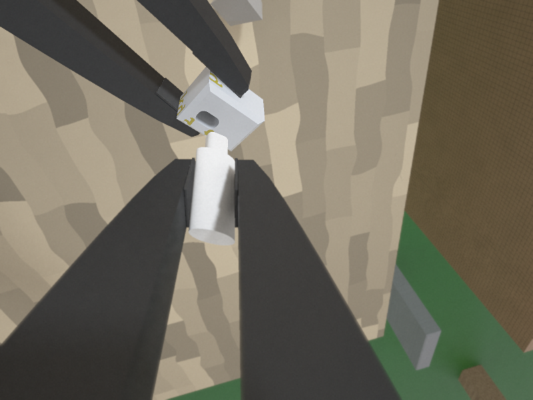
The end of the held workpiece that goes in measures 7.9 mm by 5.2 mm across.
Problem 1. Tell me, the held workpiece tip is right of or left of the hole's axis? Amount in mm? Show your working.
Leading end at (216, 138), hole at (207, 120)
Gap along the axis ≈ 11.2 mm
Pushed straight in, it lands at (217, 119)
Its miss has a component of 10.2 px right
Scale that way ≈ 2.61 px/mm
Offset = 10.2 / 2.61 = 3.9 mm
Final answer: right, 3.9 mm
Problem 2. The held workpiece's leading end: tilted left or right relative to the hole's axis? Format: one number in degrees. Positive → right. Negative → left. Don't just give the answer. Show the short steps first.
Leading end at (216, 138)
30 mm back along its center line: (213, 201)
If it were straight, that would be at (213, 201)
The difference has a component of 0.0 px left
At about 3.18 px/mm, that's 0.0 / 3.18 = 0.0 mm
Its tail end leans asin(0.0 / 30) = 0° that way
Final answer: 0
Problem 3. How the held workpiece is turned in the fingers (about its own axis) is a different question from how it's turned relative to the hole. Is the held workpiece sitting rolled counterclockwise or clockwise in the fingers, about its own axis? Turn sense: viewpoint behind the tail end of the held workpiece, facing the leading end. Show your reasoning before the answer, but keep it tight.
Across its leading end, its midline runs from (207, 134) to (226, 142)
Square in the fingers, that would run from (206, 138) to (227, 139)
So it's rolled about 28° clockwise
Final answer: clockwise
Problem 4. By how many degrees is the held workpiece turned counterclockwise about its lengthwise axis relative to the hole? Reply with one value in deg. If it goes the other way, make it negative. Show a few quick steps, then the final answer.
Across its leading end, its midline runs from (207, 134) to (226, 142)
Matched to the hole, that would run from (208, 133) to (225, 144)
So it's rolled about 11° counterclockwise
Final answer: 11
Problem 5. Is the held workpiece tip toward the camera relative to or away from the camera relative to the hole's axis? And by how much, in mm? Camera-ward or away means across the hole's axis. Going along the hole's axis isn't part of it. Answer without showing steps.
toward, 0.7 mm
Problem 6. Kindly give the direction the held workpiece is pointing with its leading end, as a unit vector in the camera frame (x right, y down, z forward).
[-0.05, -0.77, 0.63]
